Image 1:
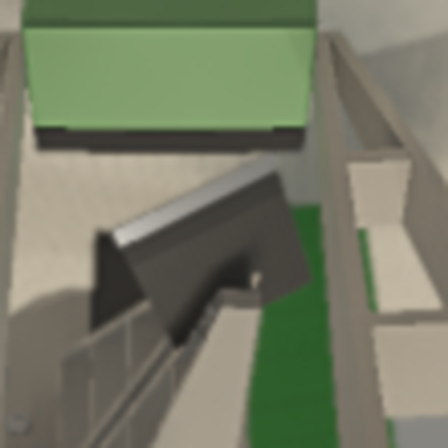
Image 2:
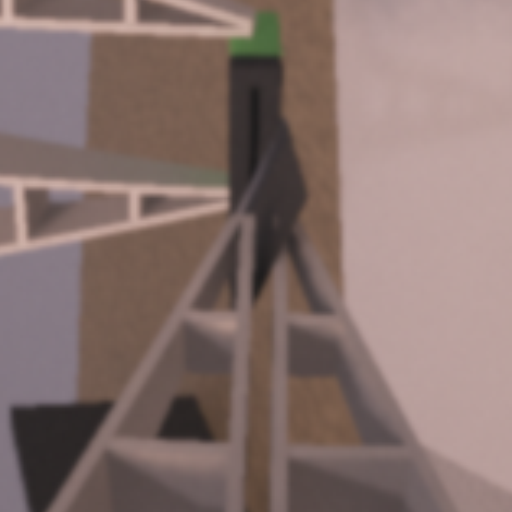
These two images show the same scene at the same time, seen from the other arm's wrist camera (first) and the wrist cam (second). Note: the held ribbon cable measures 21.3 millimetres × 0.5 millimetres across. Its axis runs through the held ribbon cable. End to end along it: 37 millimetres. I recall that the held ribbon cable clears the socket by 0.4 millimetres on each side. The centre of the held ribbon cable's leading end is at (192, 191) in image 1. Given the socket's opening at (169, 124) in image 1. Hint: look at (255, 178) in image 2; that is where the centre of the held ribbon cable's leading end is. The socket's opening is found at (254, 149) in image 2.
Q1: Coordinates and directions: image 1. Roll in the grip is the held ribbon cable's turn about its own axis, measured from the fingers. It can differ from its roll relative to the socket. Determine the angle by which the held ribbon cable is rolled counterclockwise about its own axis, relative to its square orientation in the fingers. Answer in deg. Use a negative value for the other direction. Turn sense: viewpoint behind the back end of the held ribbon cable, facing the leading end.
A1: -23
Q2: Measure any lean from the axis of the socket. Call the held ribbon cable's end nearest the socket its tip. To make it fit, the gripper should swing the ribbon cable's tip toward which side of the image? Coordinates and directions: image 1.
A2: Right
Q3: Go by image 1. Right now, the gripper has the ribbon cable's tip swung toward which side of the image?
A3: Left
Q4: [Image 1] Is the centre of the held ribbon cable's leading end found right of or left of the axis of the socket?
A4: Right
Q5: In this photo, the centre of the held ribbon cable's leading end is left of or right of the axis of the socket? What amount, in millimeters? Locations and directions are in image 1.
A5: Right, 2.7 mm
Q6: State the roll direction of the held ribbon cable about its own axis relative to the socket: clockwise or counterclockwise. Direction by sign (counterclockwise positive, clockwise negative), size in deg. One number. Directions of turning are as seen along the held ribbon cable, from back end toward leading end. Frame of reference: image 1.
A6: -24
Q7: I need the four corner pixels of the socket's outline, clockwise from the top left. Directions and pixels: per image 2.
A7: (251, 88), (259, 88), (257, 207), (249, 207)
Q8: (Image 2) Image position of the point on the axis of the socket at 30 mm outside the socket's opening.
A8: (257, 249)
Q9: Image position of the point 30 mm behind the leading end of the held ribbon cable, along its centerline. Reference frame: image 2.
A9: (267, 250)
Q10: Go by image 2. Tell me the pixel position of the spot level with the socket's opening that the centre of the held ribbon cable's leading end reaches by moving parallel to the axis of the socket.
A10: (254, 134)
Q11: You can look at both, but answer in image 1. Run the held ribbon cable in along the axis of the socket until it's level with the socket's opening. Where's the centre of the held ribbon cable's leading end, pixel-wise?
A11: (193, 125)
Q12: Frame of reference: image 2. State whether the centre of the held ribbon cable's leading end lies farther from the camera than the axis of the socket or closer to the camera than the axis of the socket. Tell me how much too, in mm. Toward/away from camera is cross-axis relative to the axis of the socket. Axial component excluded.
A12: Closer, 2.7 mm
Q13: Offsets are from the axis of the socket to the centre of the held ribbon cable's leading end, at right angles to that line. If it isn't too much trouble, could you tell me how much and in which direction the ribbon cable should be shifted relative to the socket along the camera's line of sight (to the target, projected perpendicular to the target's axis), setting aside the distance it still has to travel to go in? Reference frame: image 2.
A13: 2.7 mm away from the camera
